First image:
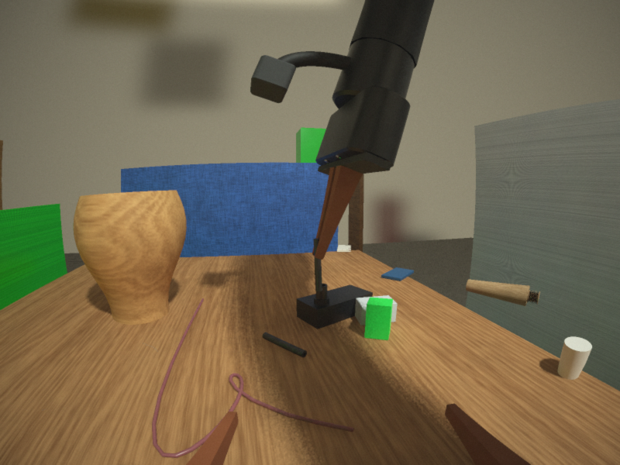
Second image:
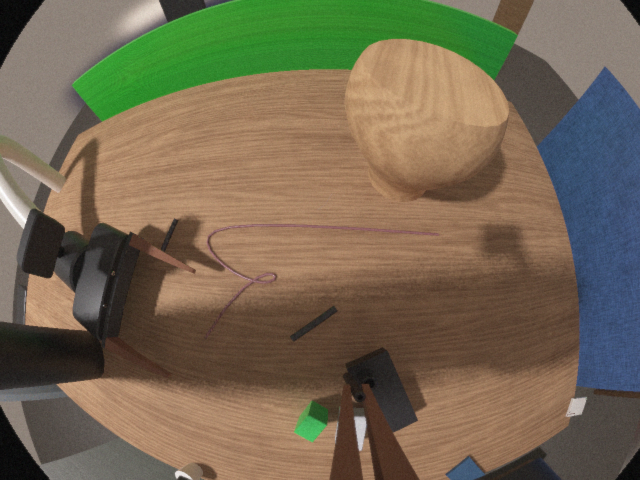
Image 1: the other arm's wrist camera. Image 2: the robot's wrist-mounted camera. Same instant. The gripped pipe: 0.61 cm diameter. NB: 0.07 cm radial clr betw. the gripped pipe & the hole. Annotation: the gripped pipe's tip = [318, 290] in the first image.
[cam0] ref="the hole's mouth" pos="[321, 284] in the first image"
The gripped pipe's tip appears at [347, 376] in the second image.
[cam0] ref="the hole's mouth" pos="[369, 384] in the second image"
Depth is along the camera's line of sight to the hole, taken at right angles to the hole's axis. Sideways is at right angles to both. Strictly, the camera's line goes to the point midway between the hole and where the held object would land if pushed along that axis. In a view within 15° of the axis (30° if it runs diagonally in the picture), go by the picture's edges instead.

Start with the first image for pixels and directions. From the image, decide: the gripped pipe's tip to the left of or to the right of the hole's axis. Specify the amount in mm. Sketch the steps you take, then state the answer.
Tip at [318, 290], hole at [321, 284]
Gap along the axis ≈ 0.4 mm
Pushed straight in, it lands at [318, 291]
Its miss has a component of 2.8 px to the left
Scale that way ≈ 1.09 px/mm
Offset = 2.8 / 1.09 = 2.6 mm
Final answer: 2.6 mm left
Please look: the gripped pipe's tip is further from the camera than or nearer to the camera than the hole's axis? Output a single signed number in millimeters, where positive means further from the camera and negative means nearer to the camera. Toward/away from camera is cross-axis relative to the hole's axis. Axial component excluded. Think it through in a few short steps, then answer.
The first image: tip at [318, 290], hole at [321, 284]
The second image: tip at [347, 376], hole at [369, 384]
Let g be the gap along the axis, d the offset away from the first image's camera, and s the offset to the right in the first image
s ≈ -2.6 mm
In the first image it looks -5.1 mm out along the axis: 0.95 g + 0.32 d = -5.1
In the second image it looks -11.4 mm across the axis (right is positive): 0.75 d - 0.66 s = -11.4
Solving: g = 0.5 mm, d = -17.5 mm
Final answer: -17.5
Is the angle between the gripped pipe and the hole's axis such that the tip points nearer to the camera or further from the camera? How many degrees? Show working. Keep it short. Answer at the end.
If it were straight, the gripped pipe would be seen about 70° from end-on
It's seen about 75° from end-on
Its back end leans 75 - 70 = 5° further from the camera, so its tip points nearer to the camera
Final answer: 5 degrees nearer
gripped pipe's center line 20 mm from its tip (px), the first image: [318, 268]
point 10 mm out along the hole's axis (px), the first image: [321, 274]
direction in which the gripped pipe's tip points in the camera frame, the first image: [0.04, 1.00, 0.06]
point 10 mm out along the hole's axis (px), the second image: [372, 388]
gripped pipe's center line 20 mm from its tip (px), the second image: [351, 383]
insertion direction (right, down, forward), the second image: [0.00, 0.32, 0.95]
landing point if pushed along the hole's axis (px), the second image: [347, 376]
